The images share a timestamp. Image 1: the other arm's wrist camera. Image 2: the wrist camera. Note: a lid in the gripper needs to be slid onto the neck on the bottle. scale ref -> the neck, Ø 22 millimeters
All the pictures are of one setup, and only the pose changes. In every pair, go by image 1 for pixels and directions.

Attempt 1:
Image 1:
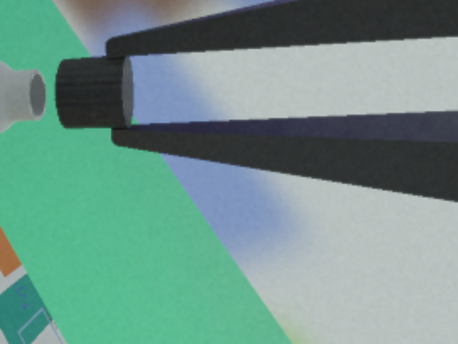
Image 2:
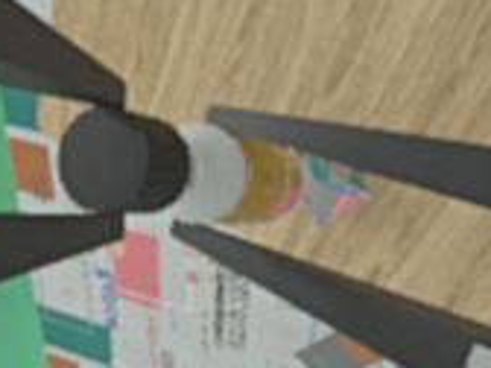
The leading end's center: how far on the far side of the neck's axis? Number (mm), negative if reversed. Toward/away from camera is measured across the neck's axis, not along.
0.2
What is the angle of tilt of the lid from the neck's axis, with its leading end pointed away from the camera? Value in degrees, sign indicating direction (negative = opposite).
0.0
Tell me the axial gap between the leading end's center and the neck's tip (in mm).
12.1 mm

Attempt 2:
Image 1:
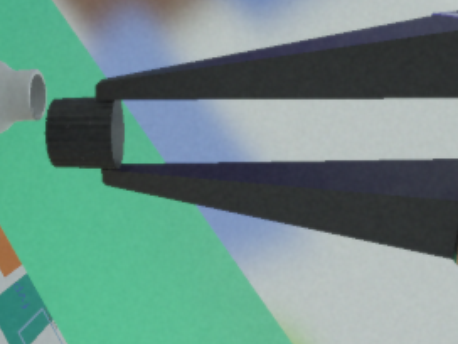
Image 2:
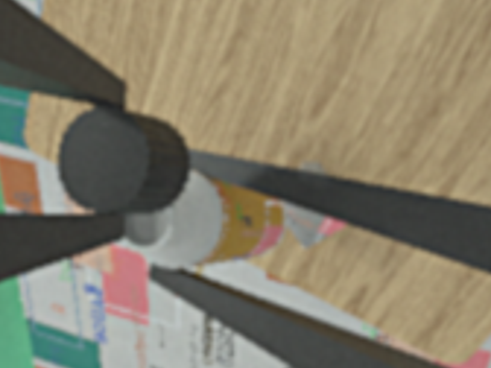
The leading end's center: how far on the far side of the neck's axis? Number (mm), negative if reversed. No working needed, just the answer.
-1.3
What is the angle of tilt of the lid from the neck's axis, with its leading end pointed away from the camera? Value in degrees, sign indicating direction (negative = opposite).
-0.1
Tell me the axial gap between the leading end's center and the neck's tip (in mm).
8.4 mm

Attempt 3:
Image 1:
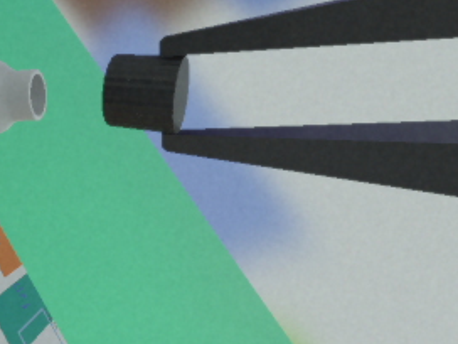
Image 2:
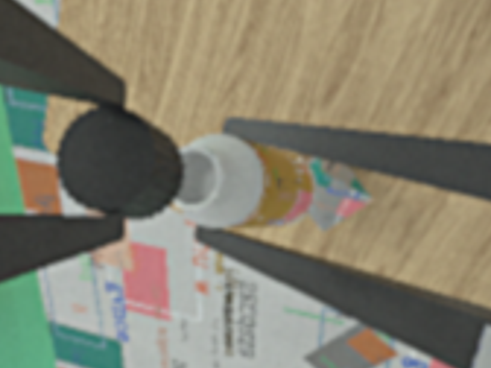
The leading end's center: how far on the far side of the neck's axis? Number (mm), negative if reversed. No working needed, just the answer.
2.6
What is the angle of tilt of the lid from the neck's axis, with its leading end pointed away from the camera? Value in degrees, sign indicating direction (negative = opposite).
7.2
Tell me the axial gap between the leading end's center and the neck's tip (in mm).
31.4 mm

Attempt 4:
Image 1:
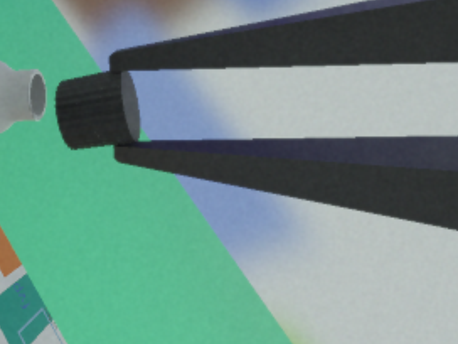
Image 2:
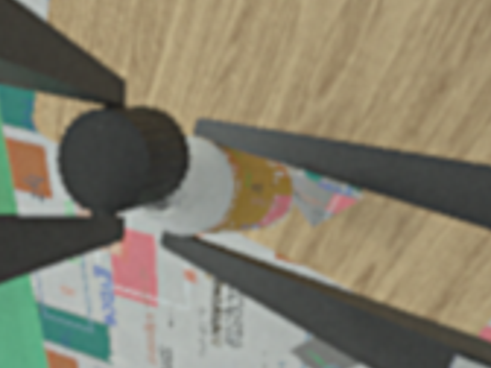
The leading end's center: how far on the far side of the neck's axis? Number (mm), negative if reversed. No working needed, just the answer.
-2.4
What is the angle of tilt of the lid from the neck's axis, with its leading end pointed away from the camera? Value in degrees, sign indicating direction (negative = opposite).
3.0
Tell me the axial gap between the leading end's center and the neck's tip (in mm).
14.0 mm

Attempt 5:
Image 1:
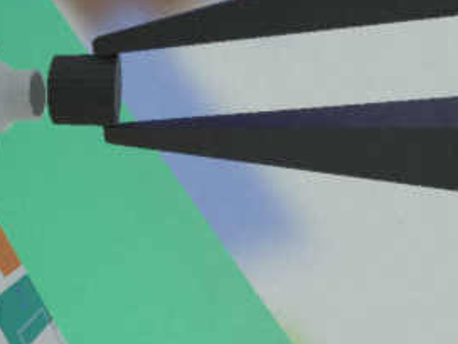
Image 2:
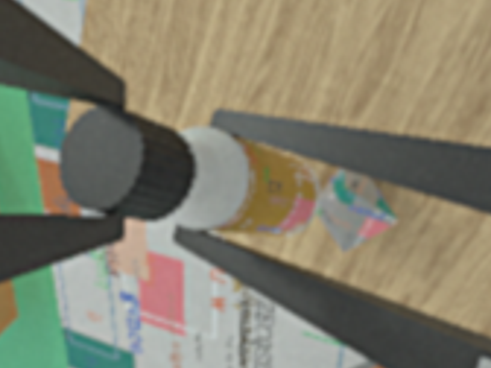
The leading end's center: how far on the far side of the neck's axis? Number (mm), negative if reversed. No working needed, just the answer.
-1.1
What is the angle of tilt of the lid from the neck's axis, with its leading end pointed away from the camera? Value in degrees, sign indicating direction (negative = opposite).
-4.4
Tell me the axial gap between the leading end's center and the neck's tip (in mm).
8.3 mm

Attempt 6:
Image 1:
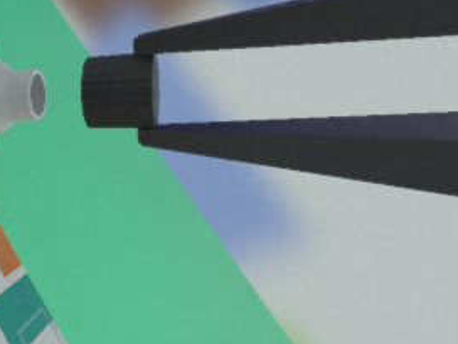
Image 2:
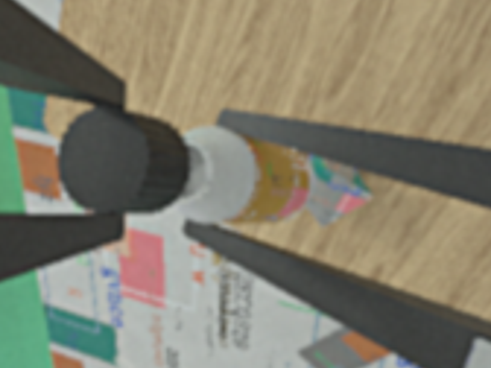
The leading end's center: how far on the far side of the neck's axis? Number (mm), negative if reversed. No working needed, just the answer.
0.0
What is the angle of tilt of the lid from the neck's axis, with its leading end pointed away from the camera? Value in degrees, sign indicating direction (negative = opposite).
0.0
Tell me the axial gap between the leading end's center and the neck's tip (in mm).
22.2 mm
